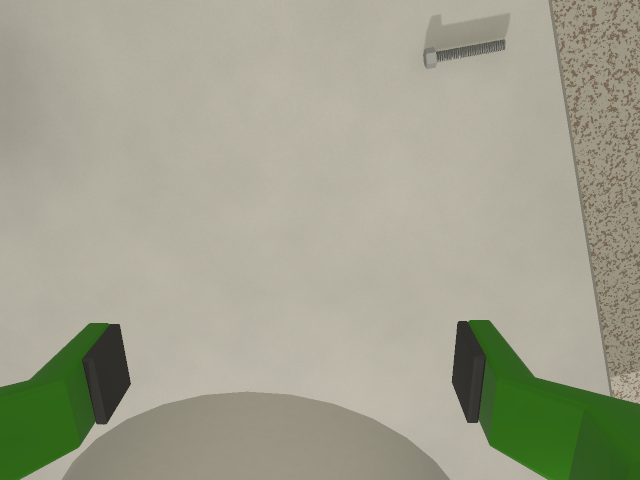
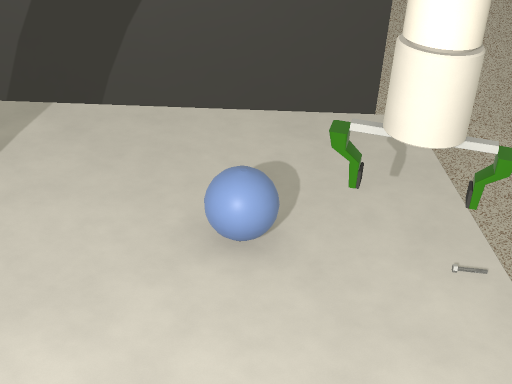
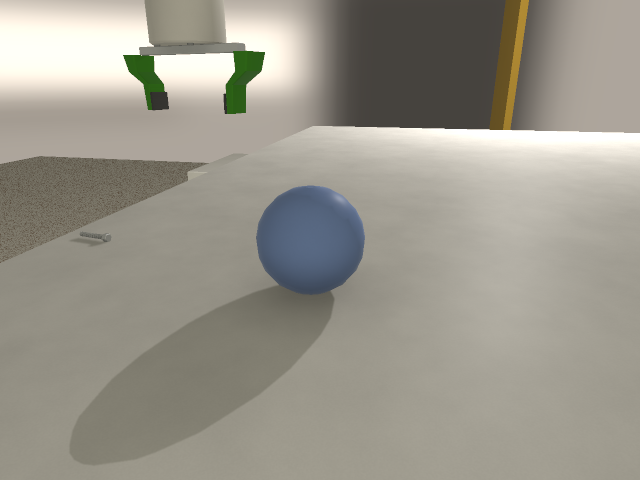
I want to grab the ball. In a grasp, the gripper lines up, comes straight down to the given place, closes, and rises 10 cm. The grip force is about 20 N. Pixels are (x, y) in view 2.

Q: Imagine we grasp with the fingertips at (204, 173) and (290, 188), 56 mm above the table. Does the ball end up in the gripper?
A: No
